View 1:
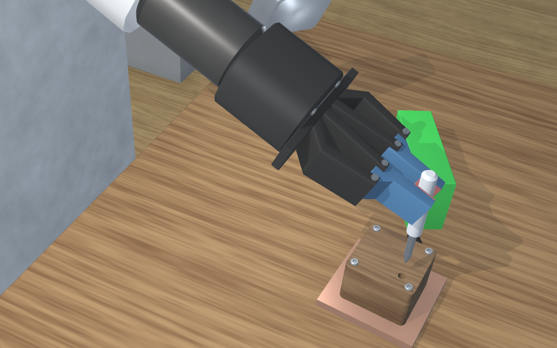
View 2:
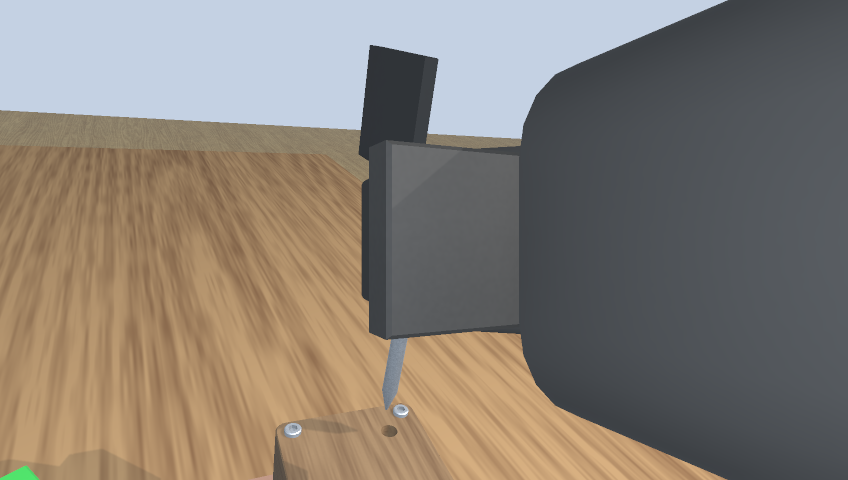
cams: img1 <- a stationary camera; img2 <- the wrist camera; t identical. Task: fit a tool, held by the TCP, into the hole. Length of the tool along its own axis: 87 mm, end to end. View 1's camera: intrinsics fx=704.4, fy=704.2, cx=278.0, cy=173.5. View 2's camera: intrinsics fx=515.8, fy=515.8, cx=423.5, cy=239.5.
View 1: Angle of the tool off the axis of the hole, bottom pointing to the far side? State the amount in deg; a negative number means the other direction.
+2
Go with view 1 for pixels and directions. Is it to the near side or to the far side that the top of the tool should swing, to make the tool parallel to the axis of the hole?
far side
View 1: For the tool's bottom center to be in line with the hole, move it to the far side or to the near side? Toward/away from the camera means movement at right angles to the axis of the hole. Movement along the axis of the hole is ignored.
near side
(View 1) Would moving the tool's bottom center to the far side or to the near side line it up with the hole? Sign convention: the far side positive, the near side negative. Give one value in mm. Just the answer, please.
-2.9
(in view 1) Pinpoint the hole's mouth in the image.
[402, 275]
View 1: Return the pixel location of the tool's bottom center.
[405, 263]
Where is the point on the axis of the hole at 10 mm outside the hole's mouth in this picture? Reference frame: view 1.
[404, 266]
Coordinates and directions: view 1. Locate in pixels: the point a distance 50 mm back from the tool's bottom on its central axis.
[419, 214]
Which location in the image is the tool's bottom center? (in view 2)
[386, 409]
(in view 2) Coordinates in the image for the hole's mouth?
[389, 430]
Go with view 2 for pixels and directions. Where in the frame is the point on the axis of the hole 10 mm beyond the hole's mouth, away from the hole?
[392, 408]
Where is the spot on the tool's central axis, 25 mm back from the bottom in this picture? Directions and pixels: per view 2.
[397, 347]
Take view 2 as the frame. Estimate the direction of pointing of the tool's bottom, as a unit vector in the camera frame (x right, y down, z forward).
[-0.18, 0.92, 0.34]
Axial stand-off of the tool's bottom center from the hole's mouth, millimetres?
10.8 mm
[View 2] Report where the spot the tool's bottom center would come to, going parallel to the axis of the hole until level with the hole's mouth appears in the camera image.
[382, 433]
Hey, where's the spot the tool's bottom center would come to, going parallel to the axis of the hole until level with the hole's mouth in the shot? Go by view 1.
[402, 273]
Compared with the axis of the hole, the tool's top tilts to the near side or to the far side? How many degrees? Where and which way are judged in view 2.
far side, 1°
